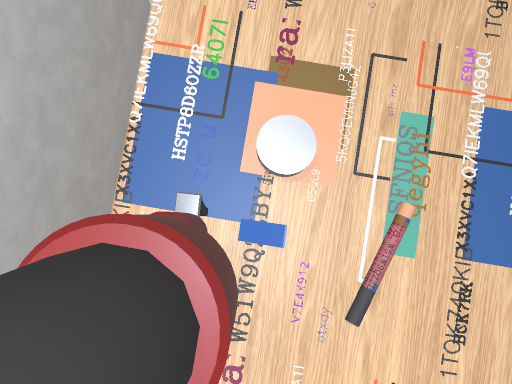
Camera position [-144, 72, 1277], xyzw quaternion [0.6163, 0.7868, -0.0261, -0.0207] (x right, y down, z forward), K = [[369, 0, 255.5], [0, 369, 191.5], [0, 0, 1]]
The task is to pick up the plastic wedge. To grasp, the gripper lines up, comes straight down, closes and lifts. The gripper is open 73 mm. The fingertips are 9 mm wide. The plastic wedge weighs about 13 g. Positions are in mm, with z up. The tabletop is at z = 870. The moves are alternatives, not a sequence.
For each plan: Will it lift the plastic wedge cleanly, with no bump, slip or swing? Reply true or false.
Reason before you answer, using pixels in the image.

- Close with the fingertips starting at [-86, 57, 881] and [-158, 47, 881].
Open fingertips: [228, 265] and [236, 197]
Their height above the table: 11 mm
Way in: clear.
Between the pads: nothing. They close 23 mm to the side of it.
Answer: false

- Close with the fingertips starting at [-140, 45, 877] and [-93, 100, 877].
Open fingertips: [230, 213] and [269, 269]
Their height above the table: 7 mm
Way in: clear.
The fingers overlap it by 3 mm from their tips.
They meet a corner or a slope.
That's too steep for friction to hold.
Answer: false
